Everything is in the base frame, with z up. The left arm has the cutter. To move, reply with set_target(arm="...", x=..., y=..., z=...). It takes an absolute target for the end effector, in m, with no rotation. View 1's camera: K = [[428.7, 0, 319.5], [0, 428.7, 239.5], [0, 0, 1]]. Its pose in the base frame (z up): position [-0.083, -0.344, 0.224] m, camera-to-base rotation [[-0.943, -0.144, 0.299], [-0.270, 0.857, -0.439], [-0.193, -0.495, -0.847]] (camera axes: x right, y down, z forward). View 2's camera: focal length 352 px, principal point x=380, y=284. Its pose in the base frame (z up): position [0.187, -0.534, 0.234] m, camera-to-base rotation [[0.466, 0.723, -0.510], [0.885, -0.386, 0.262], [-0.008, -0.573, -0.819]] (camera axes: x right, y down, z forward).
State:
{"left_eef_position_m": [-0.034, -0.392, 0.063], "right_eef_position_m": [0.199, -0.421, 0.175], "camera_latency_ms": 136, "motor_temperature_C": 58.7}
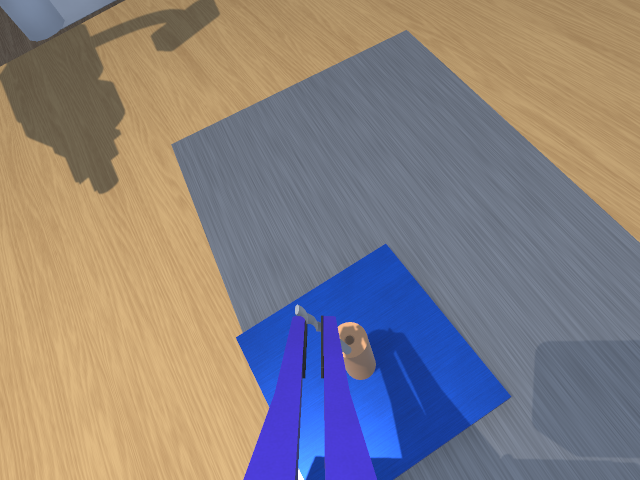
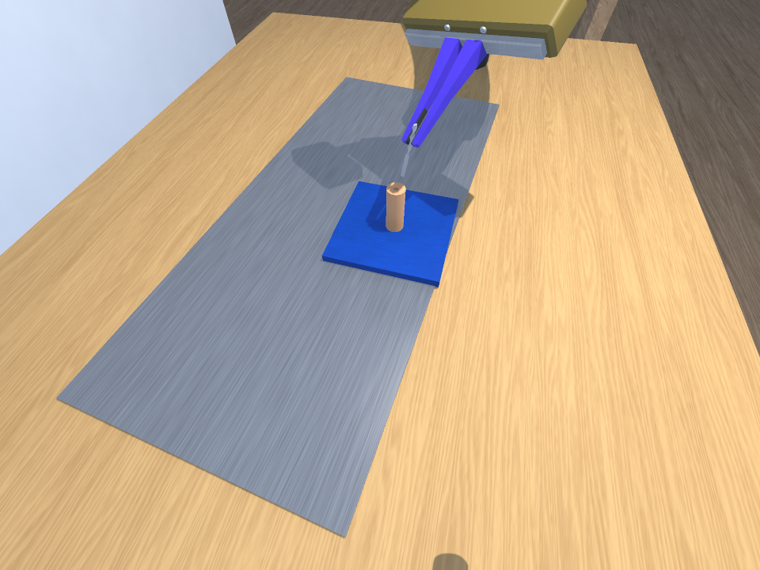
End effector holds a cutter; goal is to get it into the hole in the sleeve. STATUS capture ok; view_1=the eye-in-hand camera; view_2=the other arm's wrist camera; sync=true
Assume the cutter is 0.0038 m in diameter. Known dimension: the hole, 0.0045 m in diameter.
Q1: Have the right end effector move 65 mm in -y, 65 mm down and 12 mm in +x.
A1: set_target(arm="right", x=0.211, y=-0.486, z=0.110)
